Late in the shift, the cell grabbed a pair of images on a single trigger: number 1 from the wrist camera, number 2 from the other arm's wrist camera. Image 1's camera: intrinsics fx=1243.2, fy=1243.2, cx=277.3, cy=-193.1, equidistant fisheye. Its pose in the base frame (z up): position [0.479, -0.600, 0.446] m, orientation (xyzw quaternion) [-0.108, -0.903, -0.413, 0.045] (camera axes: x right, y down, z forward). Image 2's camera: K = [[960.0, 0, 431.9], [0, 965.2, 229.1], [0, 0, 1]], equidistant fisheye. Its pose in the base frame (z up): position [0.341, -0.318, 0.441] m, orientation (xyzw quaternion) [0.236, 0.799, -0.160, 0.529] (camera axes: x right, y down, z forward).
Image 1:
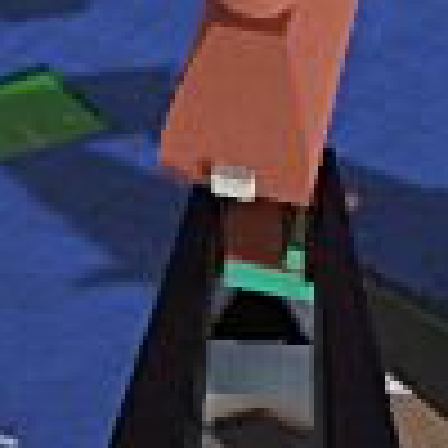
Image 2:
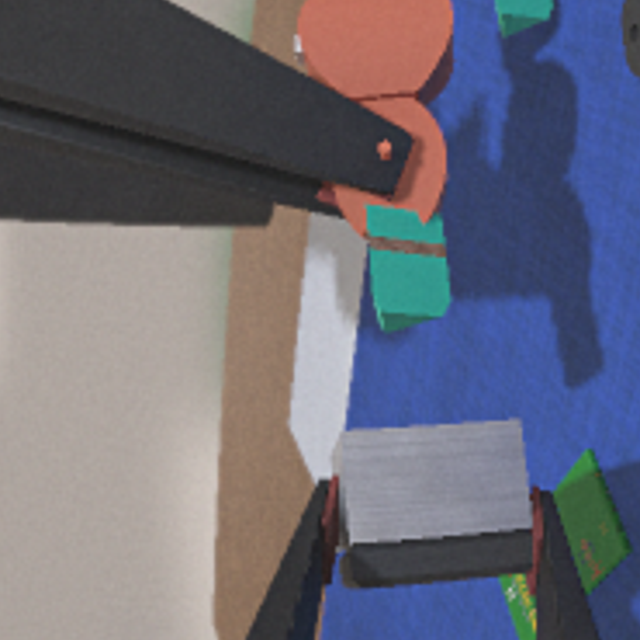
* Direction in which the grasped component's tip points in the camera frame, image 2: [0.10, 0.91, -0.40]
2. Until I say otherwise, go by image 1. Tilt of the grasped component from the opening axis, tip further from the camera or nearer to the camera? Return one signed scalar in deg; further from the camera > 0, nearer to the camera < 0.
0
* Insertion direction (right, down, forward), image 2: [0.10, 0.93, -0.36]
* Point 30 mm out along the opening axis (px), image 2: (406, 293)
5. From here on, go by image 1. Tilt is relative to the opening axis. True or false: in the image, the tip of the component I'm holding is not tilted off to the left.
True
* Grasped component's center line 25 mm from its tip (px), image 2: (392, 206)
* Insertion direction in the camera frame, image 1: [-0.03, 0.70, 0.71]
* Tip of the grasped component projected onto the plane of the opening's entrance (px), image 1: (273, 321)
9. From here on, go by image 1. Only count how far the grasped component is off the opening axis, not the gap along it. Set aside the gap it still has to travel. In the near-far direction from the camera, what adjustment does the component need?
Move it farther from the camera.
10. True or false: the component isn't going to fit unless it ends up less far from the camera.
False
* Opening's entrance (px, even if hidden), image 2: (419, 439)
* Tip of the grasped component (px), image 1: (276, 273)
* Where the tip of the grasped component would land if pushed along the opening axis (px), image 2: (413, 437)
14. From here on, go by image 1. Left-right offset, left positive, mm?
-3 mm
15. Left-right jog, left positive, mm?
3 mm
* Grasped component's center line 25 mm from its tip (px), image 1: (274, 207)
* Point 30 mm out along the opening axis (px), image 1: (258, 246)
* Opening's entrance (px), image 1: (256, 312)
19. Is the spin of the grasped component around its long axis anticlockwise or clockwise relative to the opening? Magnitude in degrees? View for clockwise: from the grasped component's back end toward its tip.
11 degrees clockwise
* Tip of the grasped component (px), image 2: (402, 320)
